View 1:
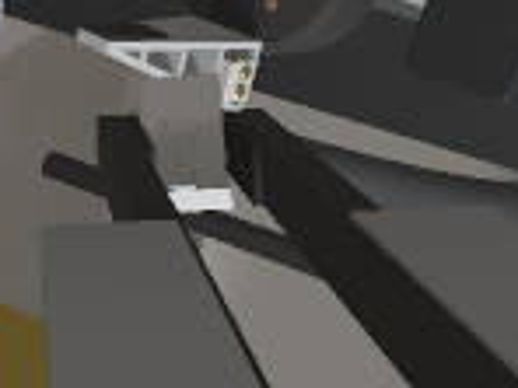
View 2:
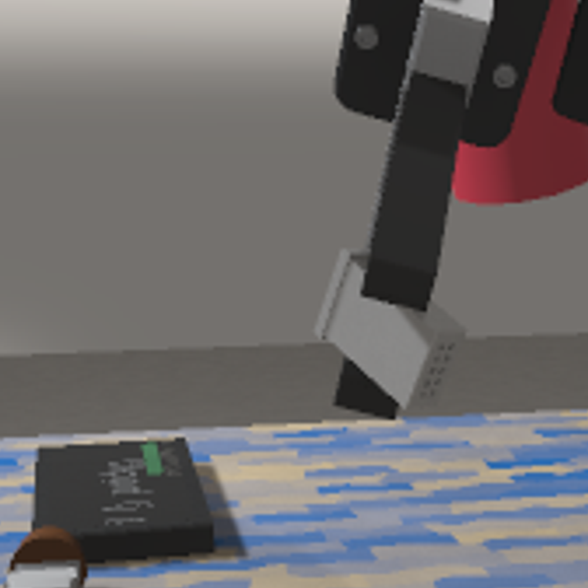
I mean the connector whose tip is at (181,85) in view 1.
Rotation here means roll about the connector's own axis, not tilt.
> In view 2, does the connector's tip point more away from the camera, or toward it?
toward
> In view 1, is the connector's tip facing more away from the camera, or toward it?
away
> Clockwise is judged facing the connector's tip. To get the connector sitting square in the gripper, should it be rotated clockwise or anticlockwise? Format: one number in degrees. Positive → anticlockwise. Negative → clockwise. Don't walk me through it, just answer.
13
